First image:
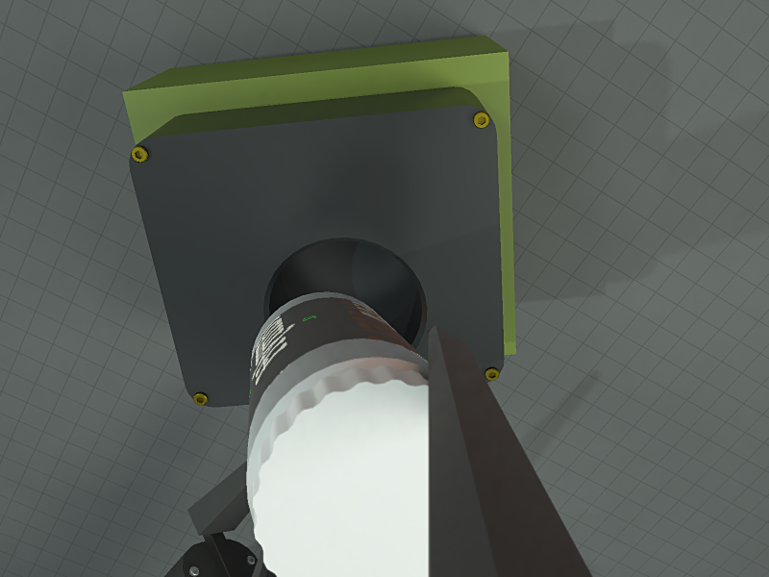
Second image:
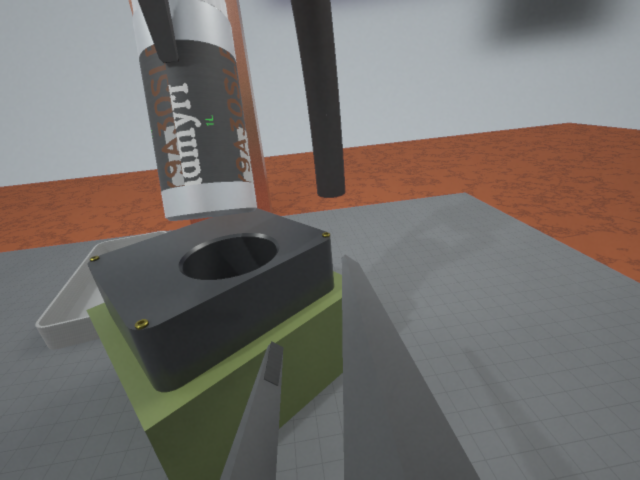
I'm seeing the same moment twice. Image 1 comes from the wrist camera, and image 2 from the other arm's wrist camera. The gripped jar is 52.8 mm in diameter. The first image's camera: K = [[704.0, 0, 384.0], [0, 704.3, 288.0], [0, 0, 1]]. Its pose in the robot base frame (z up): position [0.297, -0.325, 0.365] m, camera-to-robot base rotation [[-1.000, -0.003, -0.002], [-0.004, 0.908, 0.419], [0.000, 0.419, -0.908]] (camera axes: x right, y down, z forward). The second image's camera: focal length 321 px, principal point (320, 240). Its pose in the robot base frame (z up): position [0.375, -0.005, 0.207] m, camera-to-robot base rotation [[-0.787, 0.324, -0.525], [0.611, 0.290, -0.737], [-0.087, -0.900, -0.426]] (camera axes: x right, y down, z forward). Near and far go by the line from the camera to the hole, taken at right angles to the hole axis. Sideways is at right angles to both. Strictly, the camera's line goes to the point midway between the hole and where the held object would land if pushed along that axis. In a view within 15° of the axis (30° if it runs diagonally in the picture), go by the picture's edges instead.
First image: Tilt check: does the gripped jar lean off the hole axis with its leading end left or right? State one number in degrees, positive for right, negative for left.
-8
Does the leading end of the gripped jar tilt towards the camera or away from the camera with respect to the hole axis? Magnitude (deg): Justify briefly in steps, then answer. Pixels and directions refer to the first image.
Leading end at (324, 362)
50 mm back along its center line: (339, 400)
If it were straight, that would be at (311, 447)
The difference has a component of 44.0 px towards the camera
At about 2.76 px/mm, that's 44.0 / 2.76 = 15.9 mm
Its rear end leans asin(15.9 / 50) = 19° that way, so its leading end points away from the camera
Final answer: 19 deg away
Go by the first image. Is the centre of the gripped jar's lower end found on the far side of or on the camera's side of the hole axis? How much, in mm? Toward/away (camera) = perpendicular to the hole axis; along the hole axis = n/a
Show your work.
The first image: leading end at (324, 362), hole at (345, 314)
The second image: leading end at (213, 216), hole at (230, 253)
Let g be the gap along the axis, d the offset away from the first image's camera, and s the offset to the right in the first image
s ≈ -5.6 mm
In the first image it looks 18.4 mm out along the axis: 0.45 g + 0.89 d + 0.02 s = 18.4
In the second image it looks 24.4 mm out along the axis: 0.91 g - 0.42 d + 0.07 s = 24.4
Solving: g = 29.9 mm, d = 5.7 mm
Final answer: 5.7 mm to the far side
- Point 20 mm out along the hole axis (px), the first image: (342, 338)
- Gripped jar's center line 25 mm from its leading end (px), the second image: (207, 174)
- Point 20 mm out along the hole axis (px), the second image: (223, 225)
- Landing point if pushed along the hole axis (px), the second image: (224, 259)
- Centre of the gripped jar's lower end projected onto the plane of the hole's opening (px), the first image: (329, 324)
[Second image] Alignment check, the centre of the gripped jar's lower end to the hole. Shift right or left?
Right
